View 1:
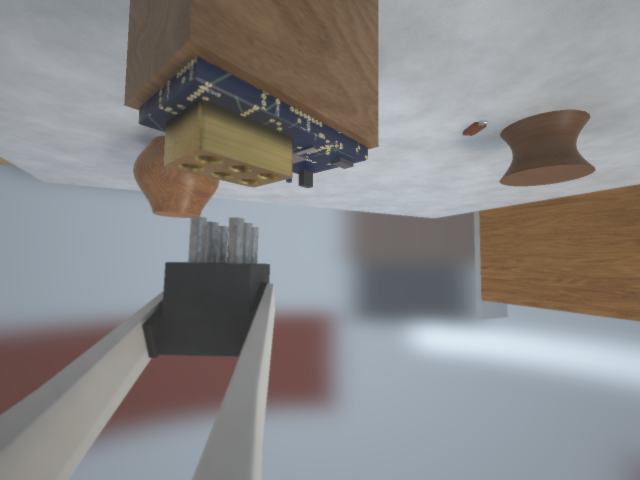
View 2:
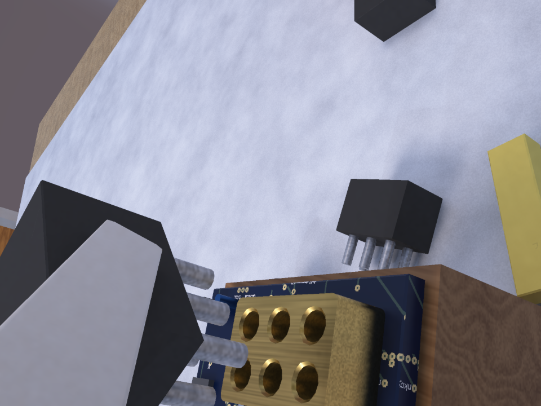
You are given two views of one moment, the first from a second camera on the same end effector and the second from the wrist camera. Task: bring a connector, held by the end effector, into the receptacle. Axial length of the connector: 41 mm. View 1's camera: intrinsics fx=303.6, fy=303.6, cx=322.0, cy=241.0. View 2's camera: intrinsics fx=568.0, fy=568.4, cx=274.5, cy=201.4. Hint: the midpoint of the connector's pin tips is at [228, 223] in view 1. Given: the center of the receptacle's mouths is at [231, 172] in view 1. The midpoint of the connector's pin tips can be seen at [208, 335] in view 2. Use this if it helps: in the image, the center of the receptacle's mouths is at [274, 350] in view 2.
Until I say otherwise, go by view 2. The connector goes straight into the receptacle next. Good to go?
No. Roll the connector 42° counterclockwise, as seen from its back end. Then push it straight in.
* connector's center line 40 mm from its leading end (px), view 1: [223, 337]
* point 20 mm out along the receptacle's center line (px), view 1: [230, 227]
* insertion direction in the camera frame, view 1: [0.01, -1.00, 0.07]
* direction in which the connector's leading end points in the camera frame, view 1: [0.03, -1.00, 0.07]
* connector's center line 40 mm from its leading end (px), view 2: [19, 289]
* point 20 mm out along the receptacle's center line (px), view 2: [201, 334]
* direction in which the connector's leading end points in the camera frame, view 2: [0.76, 0.33, 0.56]
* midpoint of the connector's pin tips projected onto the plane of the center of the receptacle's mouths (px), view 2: [275, 350]
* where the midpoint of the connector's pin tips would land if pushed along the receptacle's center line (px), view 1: [230, 172]
